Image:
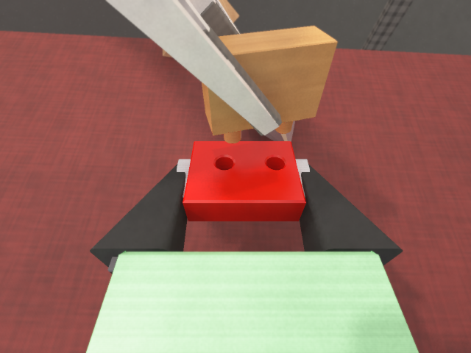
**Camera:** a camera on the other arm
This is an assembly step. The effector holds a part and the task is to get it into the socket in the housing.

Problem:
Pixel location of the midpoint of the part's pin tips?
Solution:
[258, 133]
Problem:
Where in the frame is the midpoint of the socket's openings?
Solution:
[249, 162]
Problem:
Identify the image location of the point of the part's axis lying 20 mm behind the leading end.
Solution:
[261, 97]
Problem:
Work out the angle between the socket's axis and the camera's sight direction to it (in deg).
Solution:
45°
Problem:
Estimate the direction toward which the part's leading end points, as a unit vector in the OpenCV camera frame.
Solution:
[0.01, 0.65, 0.76]
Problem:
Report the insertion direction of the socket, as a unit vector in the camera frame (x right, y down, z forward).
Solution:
[0.00, 0.66, 0.75]
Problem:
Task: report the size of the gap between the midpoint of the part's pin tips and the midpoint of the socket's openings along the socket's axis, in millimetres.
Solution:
12 mm
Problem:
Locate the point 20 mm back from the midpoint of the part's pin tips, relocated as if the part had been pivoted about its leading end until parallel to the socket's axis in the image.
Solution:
[261, 97]
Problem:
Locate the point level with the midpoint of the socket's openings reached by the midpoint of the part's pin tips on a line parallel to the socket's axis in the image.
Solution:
[256, 151]
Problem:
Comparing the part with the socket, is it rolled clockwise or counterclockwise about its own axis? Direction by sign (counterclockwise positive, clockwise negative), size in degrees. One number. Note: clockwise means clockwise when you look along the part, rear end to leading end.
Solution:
16
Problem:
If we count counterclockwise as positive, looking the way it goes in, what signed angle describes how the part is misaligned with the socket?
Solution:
16°
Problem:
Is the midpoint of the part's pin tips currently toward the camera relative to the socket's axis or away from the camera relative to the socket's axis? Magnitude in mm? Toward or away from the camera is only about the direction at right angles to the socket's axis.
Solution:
Away, 8 mm
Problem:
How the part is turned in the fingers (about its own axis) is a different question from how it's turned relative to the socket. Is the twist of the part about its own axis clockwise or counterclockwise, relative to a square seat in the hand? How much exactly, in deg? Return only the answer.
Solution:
Counterclockwise, 16°
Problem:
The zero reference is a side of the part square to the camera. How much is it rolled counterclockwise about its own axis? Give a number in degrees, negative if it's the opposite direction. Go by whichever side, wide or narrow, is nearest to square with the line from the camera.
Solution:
22
